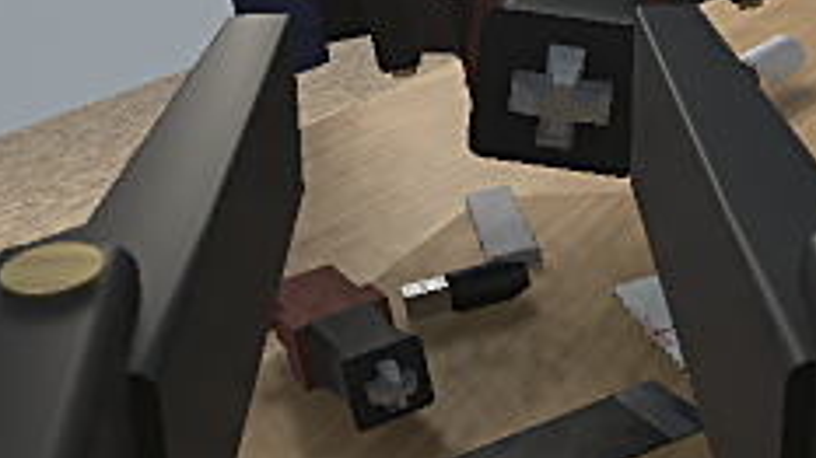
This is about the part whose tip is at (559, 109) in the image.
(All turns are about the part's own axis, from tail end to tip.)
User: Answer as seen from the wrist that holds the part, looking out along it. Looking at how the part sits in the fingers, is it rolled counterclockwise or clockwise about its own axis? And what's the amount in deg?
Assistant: 19.1 deg counterclockwise
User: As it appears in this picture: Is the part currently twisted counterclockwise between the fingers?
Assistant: no
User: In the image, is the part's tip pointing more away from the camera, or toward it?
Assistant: toward
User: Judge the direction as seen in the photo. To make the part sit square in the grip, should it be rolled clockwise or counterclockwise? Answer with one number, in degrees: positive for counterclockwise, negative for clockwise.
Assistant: +19.1
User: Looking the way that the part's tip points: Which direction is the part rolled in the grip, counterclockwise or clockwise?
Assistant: counterclockwise
